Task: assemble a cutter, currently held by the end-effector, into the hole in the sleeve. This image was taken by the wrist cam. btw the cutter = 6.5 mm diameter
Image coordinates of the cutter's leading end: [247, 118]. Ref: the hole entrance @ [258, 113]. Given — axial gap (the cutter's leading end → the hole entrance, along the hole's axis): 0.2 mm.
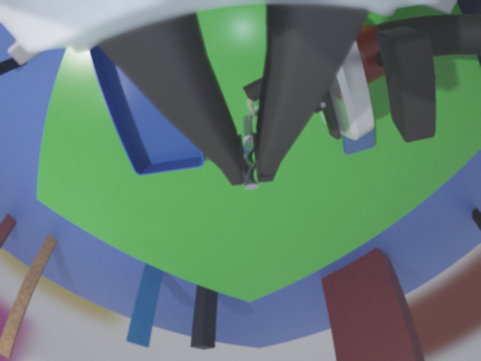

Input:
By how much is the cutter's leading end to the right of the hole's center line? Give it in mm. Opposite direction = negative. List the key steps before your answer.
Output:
Leading end at [247, 118], hole at [258, 113]
Gap along the axis ≈ 0.2 mm
Pushed straight in, it lands at [247, 118]
Its miss has a component of 11.9 px to the left
Scale that way ≈ 1.35 px/mm
Offset = 11.9 / 1.35 = 8.8 mm
Final answer: -8.8
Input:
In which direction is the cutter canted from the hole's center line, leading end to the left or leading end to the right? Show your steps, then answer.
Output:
Leading end at [247, 118]
50 mm back along its center line: [249, 152]
If it were straight, that would be at [252, 152]
The difference has a component of 3.1 px to the left
At about 1.81 px/mm, that's 3.1 / 1.81 = 1.7 mm
Its back end leans asin(1.7 / 50) = 2° that way, so its leading end points to the right
Final answer: Right
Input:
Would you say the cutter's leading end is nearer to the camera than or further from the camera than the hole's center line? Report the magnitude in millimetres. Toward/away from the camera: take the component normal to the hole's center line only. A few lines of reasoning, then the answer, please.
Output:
Leading end at [247, 118], hole at [258, 113]
Gap along the axis ≈ 0.2 mm
Pushed straight in, it lands at [247, 118]
Its miss has a component of 2.7 px further from the camera
Scale that way ≈ 1.24 px/mm
Offset = 2.7 / 1.24 = 2.2 mm
Final answer: 2.2 mm further
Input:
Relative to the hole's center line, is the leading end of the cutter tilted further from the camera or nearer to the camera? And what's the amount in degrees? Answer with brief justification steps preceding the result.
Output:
Leading end at [247, 118]
50 mm back along its center line: [249, 152]
If it were straight, that would be at [252, 152]
The difference has a component of 1.5 px nearer to the camera
At about 1.55 px/mm, that's 1.5 / 1.55 = 1.0 mm
Its back end leans asin(1.0 / 50) = 1° that way, so its leading end points further from the camera
Final answer: 1 degree further
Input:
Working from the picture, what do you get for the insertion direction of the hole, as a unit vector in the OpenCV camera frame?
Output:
[-0.03, -0.61, 0.79]
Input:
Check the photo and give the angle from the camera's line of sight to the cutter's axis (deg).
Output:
22
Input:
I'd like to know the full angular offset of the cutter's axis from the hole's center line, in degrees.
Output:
2
